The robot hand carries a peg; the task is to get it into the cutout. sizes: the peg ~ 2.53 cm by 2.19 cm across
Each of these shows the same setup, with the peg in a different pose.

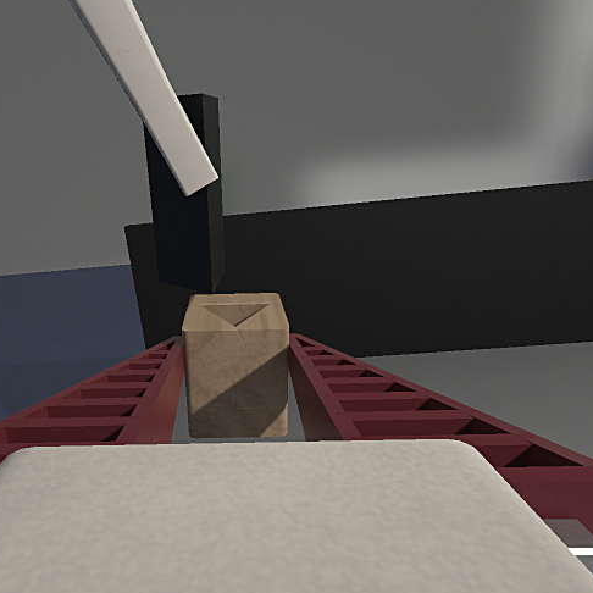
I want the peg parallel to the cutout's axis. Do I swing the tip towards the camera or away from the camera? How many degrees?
Towards, 3°

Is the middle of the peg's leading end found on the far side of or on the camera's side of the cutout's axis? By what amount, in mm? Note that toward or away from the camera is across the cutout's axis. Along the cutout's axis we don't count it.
Far side, 5.4 mm

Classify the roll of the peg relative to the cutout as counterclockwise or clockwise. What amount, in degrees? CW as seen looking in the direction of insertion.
Counterclockwise, 21°

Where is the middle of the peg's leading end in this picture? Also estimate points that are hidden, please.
(198, 282)

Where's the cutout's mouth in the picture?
(234, 309)

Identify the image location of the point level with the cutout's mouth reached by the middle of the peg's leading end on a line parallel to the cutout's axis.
(200, 306)

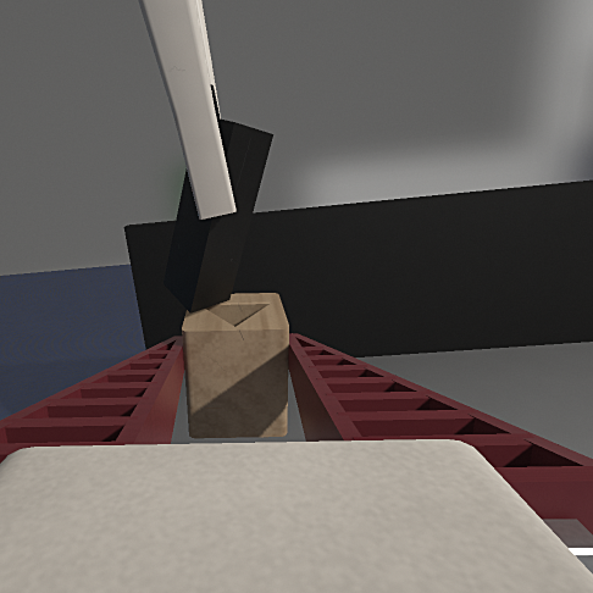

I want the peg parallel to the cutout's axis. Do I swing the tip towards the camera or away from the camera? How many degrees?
Towards, 3°

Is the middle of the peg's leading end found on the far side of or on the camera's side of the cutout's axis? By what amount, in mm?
Far side, 4.4 mm

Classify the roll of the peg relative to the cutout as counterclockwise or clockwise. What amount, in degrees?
Clockwise, 1°

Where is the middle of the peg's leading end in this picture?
(194, 298)

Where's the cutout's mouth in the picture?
(234, 309)

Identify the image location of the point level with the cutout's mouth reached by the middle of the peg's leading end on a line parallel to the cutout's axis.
(195, 307)

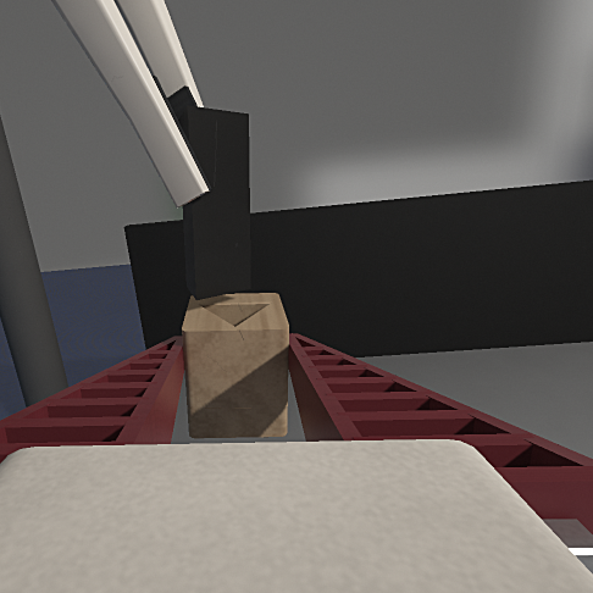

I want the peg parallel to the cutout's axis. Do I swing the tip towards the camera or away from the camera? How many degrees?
Away, 5°

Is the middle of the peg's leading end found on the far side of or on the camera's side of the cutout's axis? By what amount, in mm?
Far side, 5.9 mm

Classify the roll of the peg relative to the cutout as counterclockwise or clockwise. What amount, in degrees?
Clockwise, 17°

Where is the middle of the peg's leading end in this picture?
(211, 291)

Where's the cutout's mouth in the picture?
(234, 309)

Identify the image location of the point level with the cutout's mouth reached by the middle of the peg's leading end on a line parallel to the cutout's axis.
(212, 305)

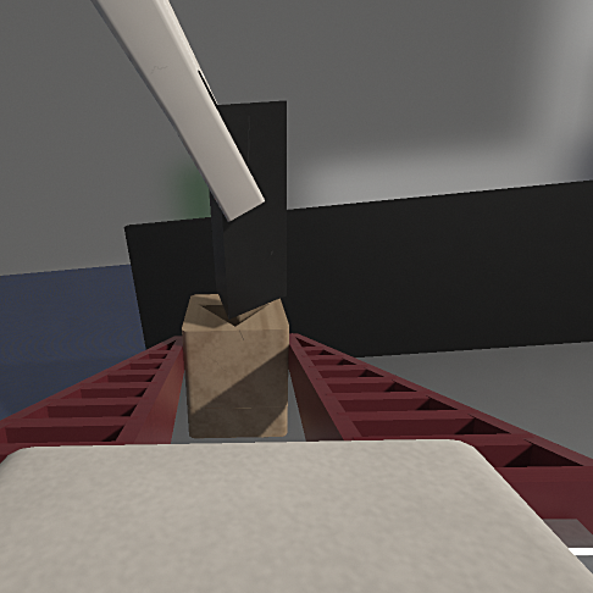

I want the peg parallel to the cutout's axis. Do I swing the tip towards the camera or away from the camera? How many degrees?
Towards, 5°

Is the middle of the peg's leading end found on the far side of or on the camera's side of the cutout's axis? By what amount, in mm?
Camera's side, 7.1 mm

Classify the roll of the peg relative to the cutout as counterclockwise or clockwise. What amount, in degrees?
Clockwise, 20°

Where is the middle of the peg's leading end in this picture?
(243, 300)

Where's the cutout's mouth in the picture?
(234, 309)

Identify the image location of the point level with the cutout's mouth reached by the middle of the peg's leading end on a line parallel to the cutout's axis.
(244, 316)

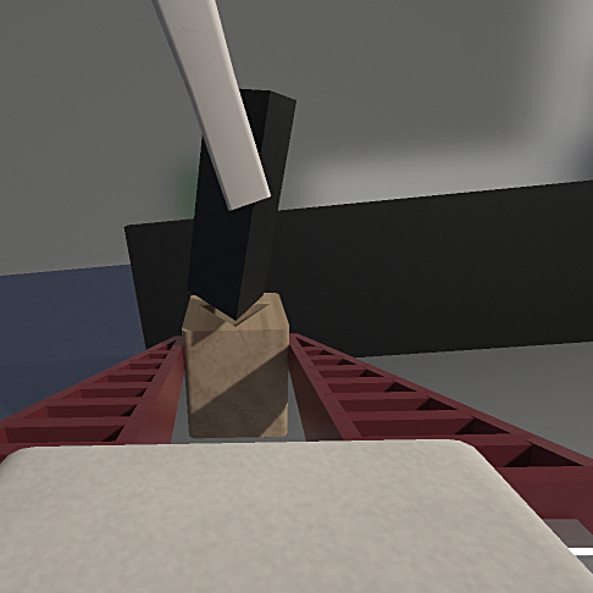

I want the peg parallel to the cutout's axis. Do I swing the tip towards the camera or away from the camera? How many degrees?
Towards, 4°

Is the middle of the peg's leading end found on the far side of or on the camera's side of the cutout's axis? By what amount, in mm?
Camera's side, 14.8 mm

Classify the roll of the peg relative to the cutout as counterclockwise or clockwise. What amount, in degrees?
Counterclockwise, 9°

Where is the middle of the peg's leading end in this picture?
(228, 301)

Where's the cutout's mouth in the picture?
(234, 309)

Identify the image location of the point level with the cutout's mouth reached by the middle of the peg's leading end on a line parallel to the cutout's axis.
(229, 325)

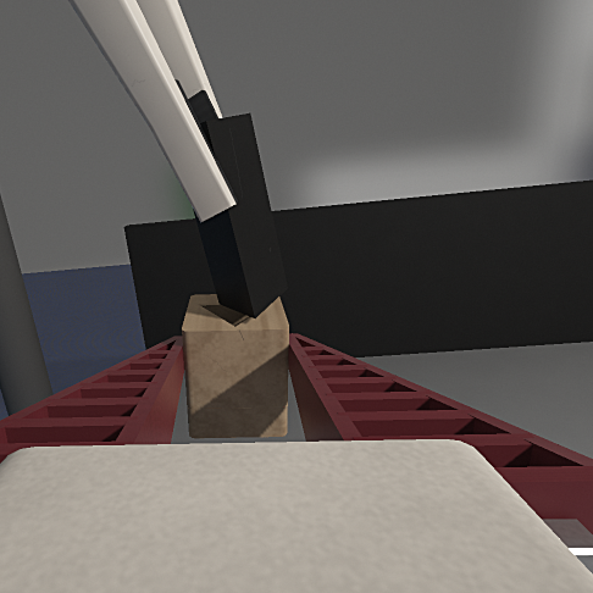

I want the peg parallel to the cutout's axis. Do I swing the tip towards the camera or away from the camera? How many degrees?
Towards, 1°

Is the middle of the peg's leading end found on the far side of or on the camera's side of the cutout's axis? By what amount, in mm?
Camera's side, 1.2 mm

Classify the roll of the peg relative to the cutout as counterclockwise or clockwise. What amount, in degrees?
Clockwise, 1°

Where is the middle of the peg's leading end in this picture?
(253, 303)

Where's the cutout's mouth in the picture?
(234, 309)

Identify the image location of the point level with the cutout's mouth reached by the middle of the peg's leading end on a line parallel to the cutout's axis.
(253, 310)

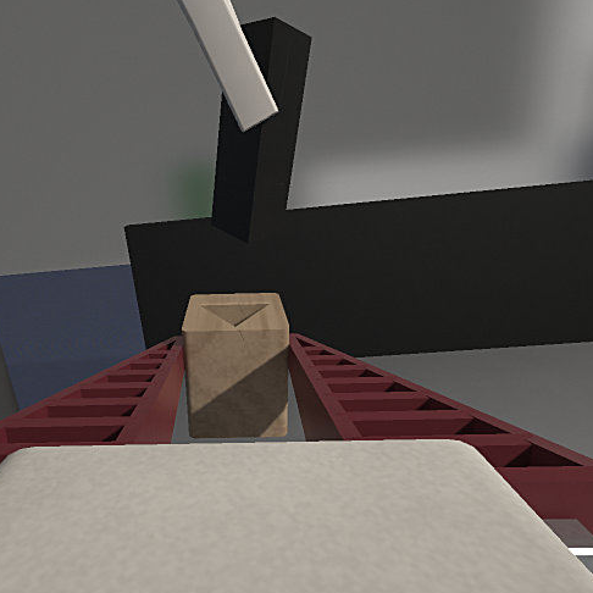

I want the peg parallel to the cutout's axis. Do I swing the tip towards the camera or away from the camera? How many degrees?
Towards, 3°

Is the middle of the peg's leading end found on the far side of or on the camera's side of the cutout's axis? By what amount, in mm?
Far side, 3.1 mm

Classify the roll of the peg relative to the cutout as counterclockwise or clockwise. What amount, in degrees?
Clockwise, 1°

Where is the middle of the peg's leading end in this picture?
(247, 233)

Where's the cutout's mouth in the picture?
(234, 309)

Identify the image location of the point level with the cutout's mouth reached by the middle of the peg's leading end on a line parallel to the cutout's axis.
(248, 306)
